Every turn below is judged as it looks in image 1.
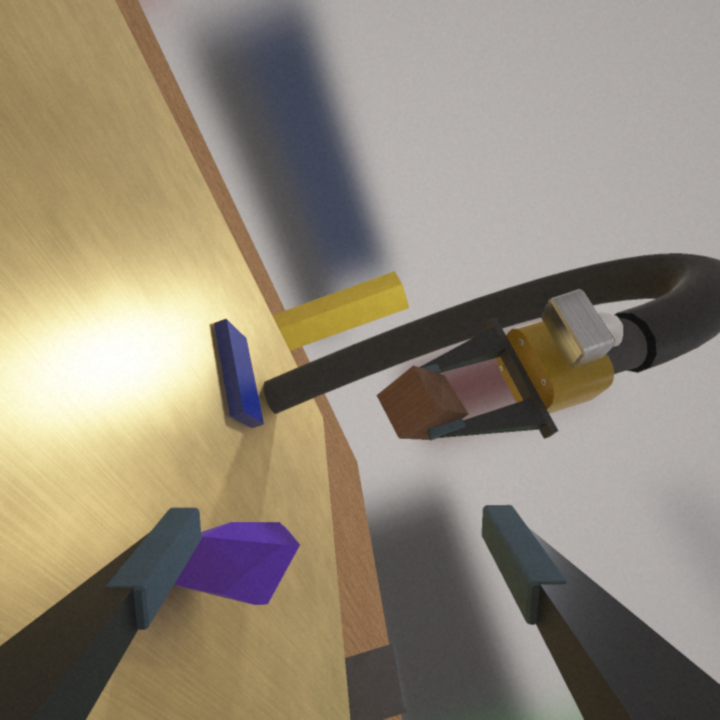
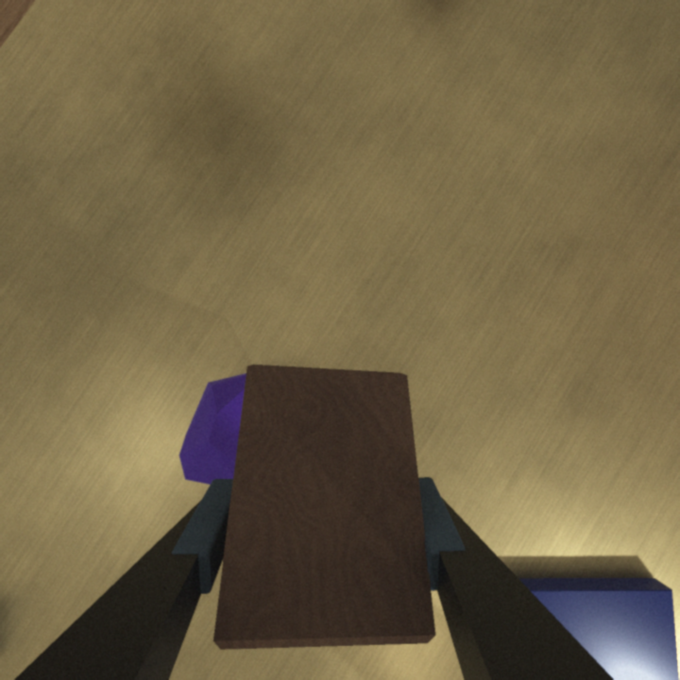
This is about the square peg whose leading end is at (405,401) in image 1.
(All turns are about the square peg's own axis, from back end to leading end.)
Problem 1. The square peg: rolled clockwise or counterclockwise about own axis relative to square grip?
counterclockwise
